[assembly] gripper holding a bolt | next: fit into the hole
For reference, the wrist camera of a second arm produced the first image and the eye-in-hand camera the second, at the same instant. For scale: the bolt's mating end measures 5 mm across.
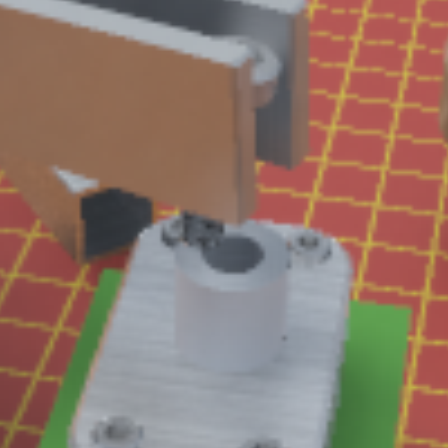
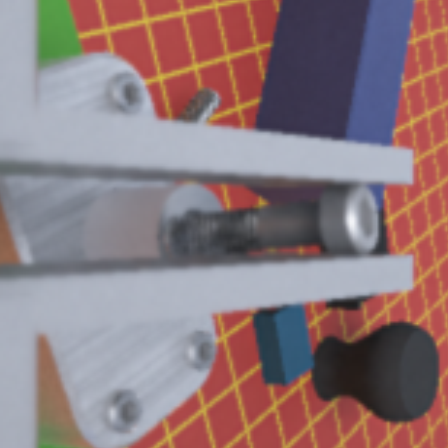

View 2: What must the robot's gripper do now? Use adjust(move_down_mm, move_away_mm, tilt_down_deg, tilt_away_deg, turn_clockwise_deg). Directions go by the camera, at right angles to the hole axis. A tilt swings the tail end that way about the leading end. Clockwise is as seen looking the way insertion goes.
adjust(0.0, 4.2, 4, -9, 0)
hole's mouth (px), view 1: (232,253)
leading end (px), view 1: (198,234)
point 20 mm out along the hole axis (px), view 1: (238,91)
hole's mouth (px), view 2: (194,237)
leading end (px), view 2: (175,237)
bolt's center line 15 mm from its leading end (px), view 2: (298,224)
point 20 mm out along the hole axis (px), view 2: (343,233)
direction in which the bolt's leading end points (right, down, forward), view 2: [-0.94, 0.10, 0.31]
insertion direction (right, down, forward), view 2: [-0.88, 0.03, 0.47]
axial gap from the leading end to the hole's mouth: 0.8 mm
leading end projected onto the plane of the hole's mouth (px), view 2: (169,237)
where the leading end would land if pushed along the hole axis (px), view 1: (198,240)
